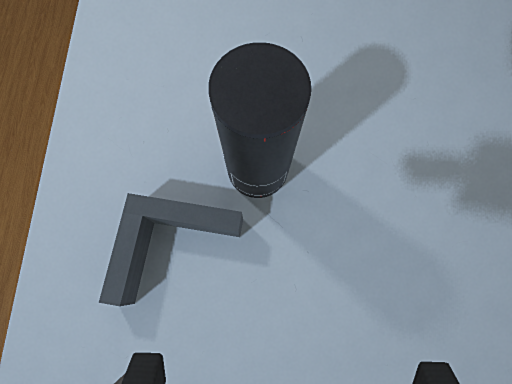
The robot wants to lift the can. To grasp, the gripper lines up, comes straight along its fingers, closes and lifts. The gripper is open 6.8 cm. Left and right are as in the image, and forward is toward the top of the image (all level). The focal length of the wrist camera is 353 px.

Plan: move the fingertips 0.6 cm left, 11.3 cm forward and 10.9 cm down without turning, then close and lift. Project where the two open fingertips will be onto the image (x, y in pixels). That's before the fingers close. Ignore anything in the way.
(208, 139) and (312, 142)

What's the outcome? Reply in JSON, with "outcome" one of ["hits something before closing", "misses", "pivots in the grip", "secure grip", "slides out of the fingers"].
{"outcome": "secure grip"}

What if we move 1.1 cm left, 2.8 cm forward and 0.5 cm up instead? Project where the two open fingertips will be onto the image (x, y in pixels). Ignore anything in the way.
(129, 261) and (371, 268)

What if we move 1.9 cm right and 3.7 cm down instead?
(240, 344) and (422, 350)
